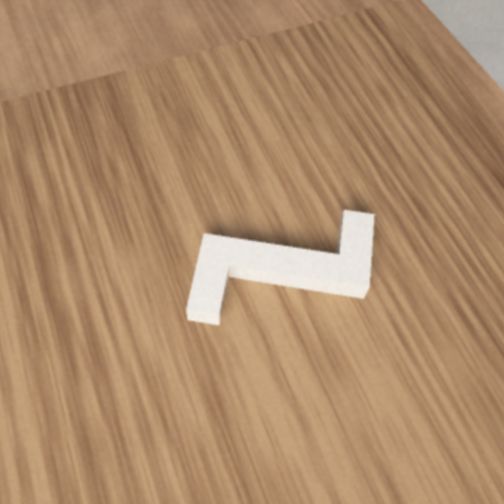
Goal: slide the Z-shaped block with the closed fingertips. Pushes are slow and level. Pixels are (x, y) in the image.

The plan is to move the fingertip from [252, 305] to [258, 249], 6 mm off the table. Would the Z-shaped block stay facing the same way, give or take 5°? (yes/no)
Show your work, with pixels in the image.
In the image, it goes mostly up.
The center of mass is at [283, 265].
The push's line passes left of the center of mass.
Pushing up, left of the center of mass, turns it clockwise.
Answer: no
